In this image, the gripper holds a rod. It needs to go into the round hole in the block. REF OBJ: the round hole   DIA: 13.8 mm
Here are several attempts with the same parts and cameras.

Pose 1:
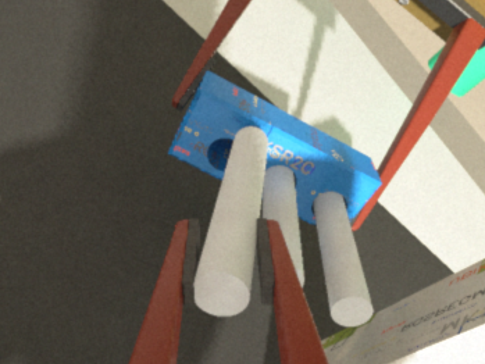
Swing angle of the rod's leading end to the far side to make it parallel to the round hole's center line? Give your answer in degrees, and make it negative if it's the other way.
0
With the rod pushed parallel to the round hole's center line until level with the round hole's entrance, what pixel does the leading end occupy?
(251,132)
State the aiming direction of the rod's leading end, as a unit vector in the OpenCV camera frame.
[0.13, -0.53, 0.83]

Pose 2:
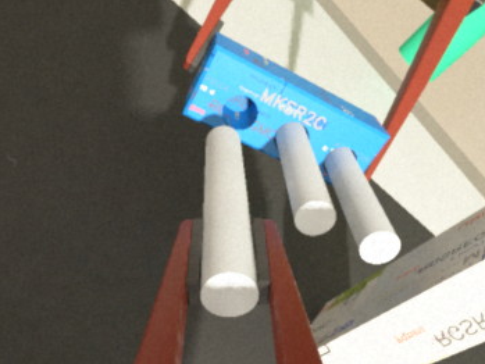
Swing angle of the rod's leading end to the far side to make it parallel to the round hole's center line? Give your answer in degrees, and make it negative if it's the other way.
-1
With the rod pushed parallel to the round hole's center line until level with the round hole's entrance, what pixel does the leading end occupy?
(223,119)
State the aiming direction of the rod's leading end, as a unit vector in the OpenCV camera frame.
[-0.01, -0.54, 0.84]

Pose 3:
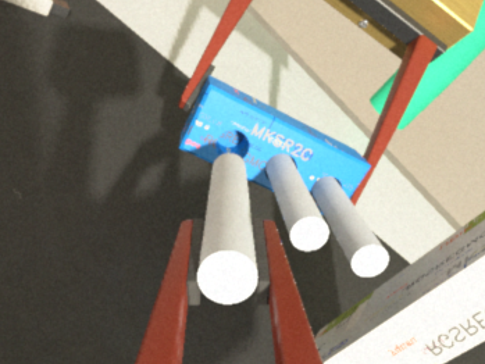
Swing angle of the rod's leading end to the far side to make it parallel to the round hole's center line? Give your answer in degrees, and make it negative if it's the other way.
-5
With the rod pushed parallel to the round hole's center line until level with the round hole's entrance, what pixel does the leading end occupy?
(225,145)
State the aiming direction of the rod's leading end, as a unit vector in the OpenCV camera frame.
[0.02, -0.38, 0.93]

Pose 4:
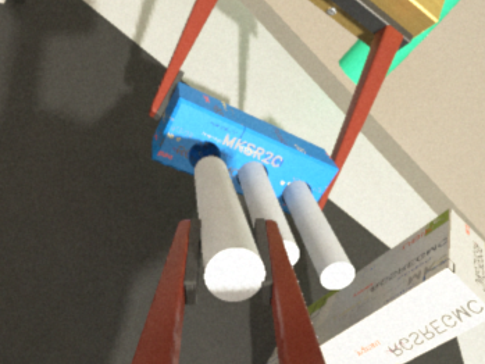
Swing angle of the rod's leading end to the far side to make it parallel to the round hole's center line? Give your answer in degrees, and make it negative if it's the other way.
-12
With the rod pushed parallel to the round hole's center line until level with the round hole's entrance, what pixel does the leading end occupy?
(204,140)
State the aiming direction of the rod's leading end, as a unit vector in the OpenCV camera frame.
[-0.08, -0.36, 0.93]

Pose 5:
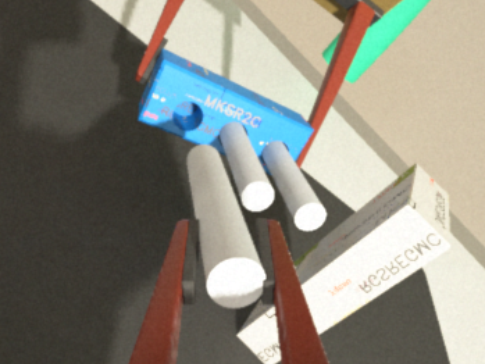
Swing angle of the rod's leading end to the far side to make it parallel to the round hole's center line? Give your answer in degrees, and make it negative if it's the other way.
-7
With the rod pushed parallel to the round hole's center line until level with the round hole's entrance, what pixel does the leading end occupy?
(192,112)
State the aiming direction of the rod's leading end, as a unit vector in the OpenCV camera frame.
[-0.12, -0.43, 0.90]
